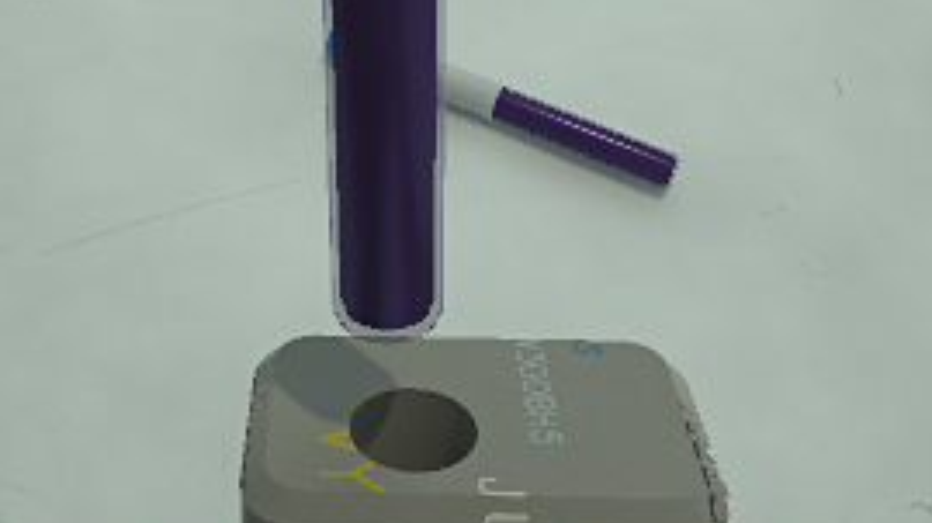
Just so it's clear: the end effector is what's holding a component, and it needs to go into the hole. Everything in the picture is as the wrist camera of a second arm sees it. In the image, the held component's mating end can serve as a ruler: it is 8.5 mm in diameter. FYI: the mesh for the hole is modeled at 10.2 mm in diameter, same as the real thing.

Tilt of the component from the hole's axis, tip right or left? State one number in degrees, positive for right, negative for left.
2
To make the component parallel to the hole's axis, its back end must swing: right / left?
right
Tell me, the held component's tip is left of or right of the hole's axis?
left
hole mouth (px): (413, 428)
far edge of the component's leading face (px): (388, 287)
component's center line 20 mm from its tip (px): (384, 74)
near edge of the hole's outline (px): (412, 472)
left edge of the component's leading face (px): (337, 314)
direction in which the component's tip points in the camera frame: [0.03, 0.93, 0.38]
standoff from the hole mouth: 10.1 mm
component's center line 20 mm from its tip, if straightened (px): (393, 74)
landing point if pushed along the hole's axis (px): (384, 422)
